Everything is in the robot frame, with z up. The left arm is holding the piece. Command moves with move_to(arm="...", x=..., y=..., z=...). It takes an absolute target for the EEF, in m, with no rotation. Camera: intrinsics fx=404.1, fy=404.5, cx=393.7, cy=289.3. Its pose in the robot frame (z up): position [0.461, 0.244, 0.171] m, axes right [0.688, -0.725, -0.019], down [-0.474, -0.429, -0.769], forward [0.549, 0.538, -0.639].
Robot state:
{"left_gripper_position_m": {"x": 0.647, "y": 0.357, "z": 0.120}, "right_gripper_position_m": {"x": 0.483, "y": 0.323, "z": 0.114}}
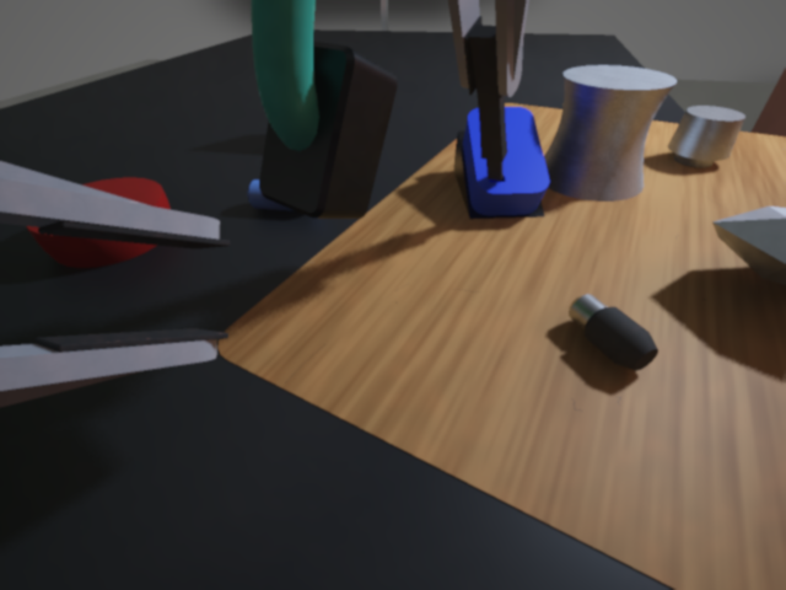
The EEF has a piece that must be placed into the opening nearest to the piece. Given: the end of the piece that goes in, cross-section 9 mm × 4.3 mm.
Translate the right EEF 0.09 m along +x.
move_to(arm="right", x=0.573, y=0.323, z=0.114)
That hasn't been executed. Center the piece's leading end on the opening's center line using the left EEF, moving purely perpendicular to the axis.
move_to(arm="left", x=0.648, y=0.356, z=0.120)
